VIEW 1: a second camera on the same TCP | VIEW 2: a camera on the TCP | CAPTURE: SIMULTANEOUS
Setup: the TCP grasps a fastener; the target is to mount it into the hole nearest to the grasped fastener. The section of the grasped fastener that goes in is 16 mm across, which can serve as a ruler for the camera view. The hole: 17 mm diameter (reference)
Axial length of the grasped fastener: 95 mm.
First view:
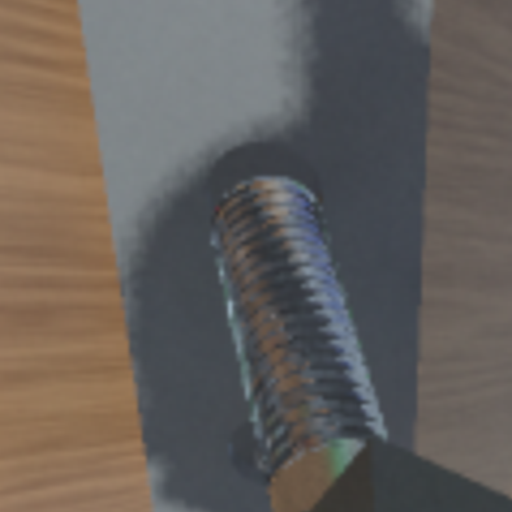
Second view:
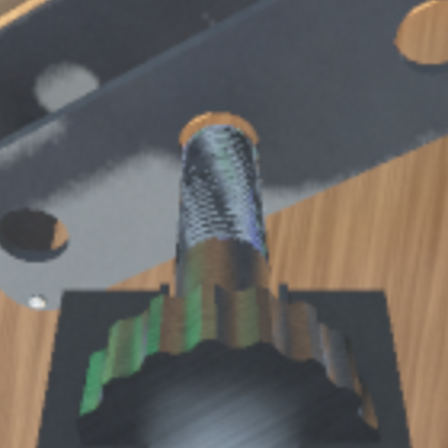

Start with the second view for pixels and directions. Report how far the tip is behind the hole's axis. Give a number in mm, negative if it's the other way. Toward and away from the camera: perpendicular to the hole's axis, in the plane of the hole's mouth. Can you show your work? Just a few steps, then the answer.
The second view: tip at [220, 157], hole at [218, 145]
The first view: tip at [264, 217], hole at [263, 194]
Let g be the gap along the axis, d the offset away from the second view's camera, and s the offset to the right in the second view
s ≈ 0.4 mm
In the second view it looks 2.5 mm out along the axis: 0.61 g + 0.79 d = 2.5
In the first view it looks 3.2 mm out along the axis: 0.52 g - 0.35 d + 0.78 s = 3.2
Solving: g = 5.1 mm, d = -0.7 mm
Final answer: -0.7
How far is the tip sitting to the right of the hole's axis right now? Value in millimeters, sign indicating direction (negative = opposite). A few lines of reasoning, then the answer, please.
Tip at [220, 157], hole at [218, 145]
Gap along the axis ≈ 5.1 mm
Pushed straight in, it lands at [220, 142]
Its miss has a component of 1.7 px to the right
Scale that way ≈ 4.71 px/mm
Offset = 1.7 / 4.71 = 0.4 mm
Final answer: +0.4
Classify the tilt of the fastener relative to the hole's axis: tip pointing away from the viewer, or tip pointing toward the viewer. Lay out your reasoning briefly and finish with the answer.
If it were straight, the fastener would be seen about 38° from end-on
It's seen about 24° from end-on
Its tail end leans 38 - 24 = 14° toward the viewer, so its tip points away from the viewer
Final answer: away
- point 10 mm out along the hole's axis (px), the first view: [259, 232]
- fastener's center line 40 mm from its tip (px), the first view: [318, 426]
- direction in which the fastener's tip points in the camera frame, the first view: [-0.21, -0.75, 0.63]
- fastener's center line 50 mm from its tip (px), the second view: [222, 280]
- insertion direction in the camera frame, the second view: [0.00, -0.67, 0.74]
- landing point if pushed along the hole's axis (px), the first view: [266, 198]
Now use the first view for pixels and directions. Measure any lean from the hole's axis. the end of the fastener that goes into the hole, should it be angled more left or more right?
right
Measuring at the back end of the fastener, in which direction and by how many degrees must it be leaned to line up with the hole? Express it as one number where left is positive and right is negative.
+13°
